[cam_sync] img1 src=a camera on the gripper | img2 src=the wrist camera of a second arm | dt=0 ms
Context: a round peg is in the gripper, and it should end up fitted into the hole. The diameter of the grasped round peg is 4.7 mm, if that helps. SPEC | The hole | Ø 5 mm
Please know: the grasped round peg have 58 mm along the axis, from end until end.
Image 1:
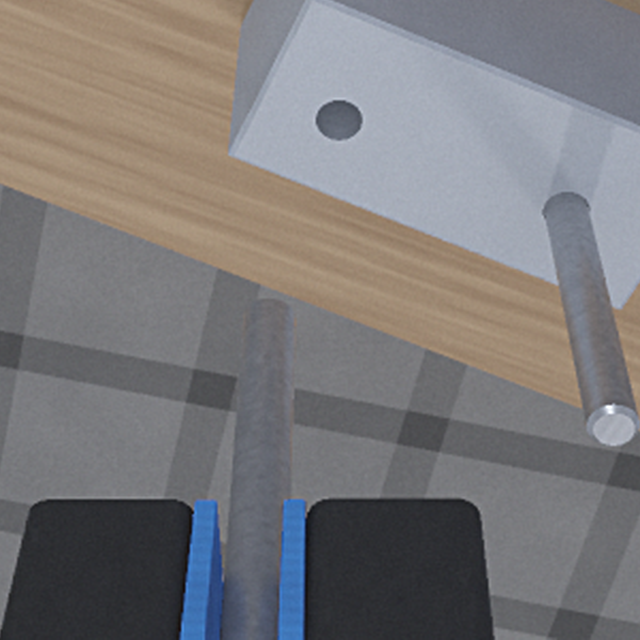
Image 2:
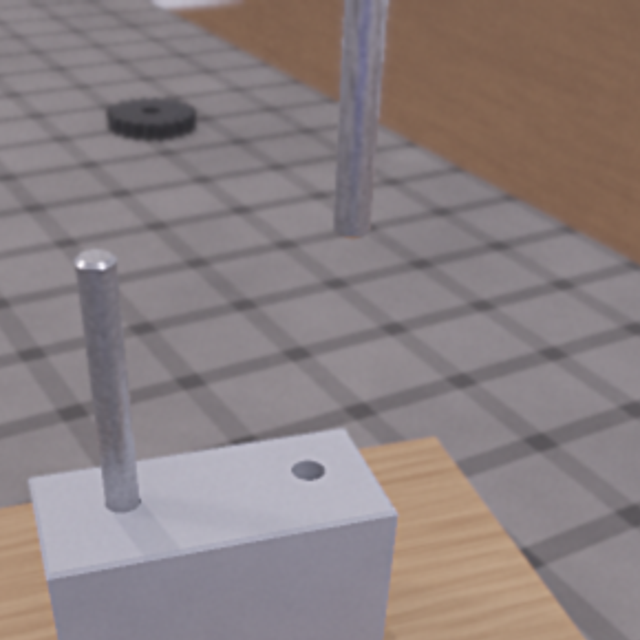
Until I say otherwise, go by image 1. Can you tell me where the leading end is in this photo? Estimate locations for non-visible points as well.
[269, 316]
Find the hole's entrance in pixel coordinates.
[339, 120]
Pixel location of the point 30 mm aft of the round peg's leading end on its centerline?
[257, 559]
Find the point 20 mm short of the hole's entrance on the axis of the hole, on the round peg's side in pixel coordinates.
[340, 224]
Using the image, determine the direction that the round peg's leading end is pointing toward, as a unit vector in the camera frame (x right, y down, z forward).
[0.08, -0.44, 0.89]
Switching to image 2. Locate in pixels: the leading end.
[351, 233]
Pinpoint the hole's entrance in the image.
[308, 470]
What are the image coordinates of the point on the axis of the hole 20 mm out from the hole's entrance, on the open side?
[313, 348]
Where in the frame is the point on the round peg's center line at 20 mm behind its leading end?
[362, 62]
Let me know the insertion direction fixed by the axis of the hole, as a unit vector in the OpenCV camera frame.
[-0.03, 0.77, 0.64]
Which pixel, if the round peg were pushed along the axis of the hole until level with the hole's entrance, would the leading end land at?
[336, 452]
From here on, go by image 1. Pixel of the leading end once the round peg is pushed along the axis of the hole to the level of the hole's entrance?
[279, 125]
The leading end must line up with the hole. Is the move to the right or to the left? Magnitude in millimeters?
Right, 6.3 mm
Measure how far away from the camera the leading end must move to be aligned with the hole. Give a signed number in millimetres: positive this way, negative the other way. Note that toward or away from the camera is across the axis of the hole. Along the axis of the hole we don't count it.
-0.8
